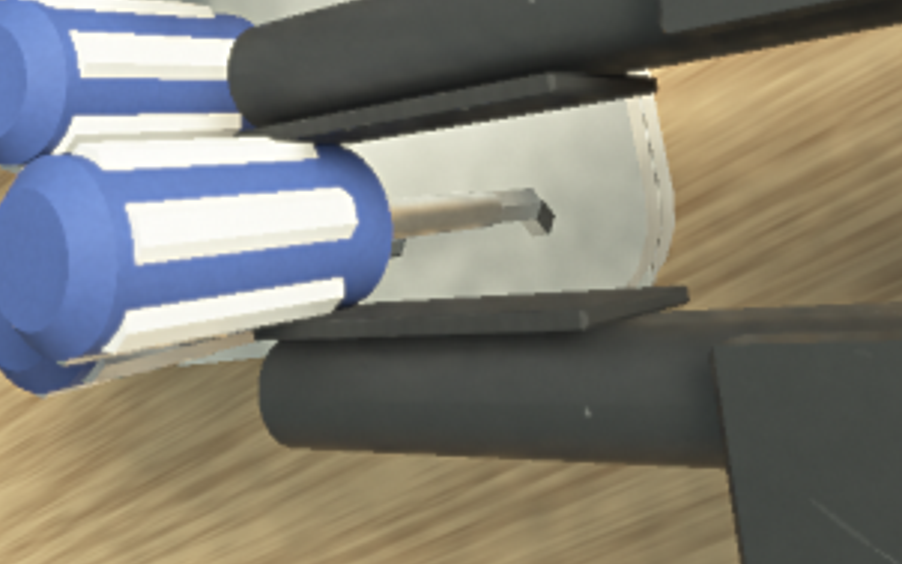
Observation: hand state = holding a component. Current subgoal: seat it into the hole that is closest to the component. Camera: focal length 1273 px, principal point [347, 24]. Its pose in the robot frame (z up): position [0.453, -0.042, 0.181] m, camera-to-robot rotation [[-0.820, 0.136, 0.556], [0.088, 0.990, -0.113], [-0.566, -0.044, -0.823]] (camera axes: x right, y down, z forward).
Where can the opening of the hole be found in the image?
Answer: [537, 218]
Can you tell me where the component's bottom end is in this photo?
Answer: [528, 203]
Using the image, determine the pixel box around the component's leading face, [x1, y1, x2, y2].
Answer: [514, 188, 542, 219]
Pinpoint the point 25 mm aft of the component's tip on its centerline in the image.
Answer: [415, 216]
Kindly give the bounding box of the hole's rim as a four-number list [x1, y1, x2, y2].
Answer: [520, 200, 554, 236]
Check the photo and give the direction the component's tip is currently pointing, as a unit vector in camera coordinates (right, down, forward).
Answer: [0.67, 0.04, 0.74]
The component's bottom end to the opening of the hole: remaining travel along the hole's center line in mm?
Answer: 9 mm
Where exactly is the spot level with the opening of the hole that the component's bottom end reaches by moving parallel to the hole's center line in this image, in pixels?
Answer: [555, 199]
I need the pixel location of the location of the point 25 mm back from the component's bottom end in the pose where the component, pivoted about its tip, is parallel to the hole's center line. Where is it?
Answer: [437, 218]
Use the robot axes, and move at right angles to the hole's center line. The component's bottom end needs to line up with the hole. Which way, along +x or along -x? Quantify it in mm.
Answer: +x, 3 mm
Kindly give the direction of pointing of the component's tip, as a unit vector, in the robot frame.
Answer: [-0.13, 0.02, -0.99]
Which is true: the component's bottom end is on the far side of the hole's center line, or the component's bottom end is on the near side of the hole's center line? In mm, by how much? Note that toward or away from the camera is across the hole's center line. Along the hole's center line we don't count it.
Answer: near side, 3 mm
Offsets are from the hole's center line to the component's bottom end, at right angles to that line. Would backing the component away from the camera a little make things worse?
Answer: No
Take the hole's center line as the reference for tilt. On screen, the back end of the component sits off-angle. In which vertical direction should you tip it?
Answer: Down
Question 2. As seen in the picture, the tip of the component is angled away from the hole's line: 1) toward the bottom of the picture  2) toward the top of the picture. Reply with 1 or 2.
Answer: 1
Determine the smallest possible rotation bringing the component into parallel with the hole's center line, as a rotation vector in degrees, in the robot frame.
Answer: [-1, -7, 0]
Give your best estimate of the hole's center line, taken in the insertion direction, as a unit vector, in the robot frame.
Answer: [0.00, 0.00, -1.00]
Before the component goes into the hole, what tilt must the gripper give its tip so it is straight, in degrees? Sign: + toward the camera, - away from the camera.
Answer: -7°
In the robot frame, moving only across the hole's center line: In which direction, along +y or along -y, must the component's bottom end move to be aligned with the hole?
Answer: +y
